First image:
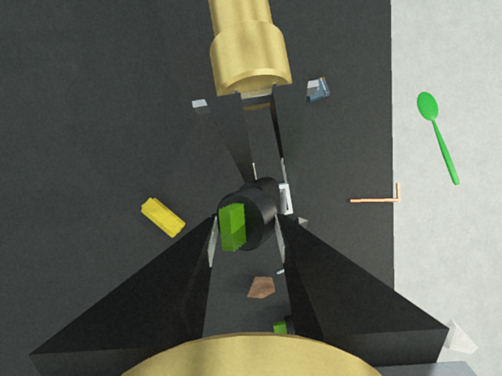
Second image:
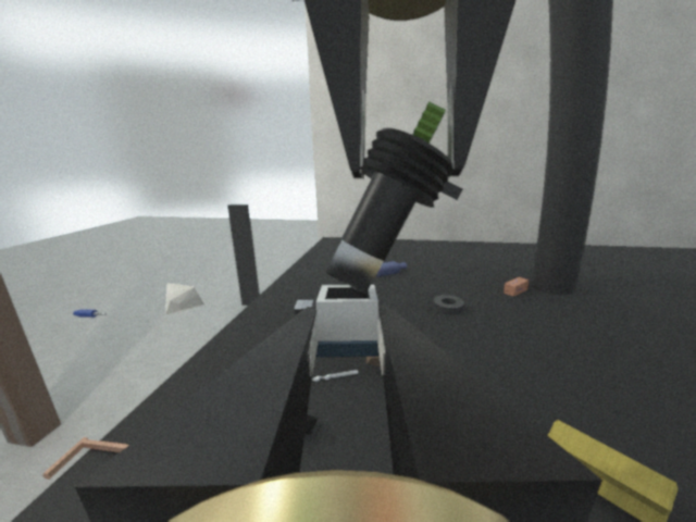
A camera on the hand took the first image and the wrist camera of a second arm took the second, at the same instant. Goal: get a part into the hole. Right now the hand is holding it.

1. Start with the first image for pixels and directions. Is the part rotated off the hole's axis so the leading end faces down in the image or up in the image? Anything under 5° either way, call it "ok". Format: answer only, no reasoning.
Up
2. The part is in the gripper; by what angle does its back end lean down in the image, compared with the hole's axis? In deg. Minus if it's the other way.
6.4
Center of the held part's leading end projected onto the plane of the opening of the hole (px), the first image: (275, 198)
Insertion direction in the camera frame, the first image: [-0.03, -0.08, 1.00]
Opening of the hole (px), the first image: (275, 201)
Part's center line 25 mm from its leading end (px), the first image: (263, 207)
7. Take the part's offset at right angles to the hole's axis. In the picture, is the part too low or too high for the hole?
It's too high in the picture.
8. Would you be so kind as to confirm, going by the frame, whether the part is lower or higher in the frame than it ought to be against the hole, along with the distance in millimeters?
Higher, 1.9 mm
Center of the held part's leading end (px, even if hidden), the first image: (275, 199)
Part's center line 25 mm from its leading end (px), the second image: (374, 229)
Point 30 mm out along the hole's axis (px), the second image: (346, 224)
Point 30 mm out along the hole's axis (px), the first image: (280, 206)
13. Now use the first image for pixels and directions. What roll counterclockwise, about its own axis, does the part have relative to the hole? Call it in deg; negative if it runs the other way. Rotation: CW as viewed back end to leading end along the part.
-7.5
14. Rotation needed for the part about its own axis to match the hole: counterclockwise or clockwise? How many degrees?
7.5° counterclockwise
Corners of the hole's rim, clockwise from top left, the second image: (327, 287), (368, 286), (370, 298), (324, 299)
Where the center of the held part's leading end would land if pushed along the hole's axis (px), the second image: (348, 294)
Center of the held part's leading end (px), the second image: (348, 280)
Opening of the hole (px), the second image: (347, 292)
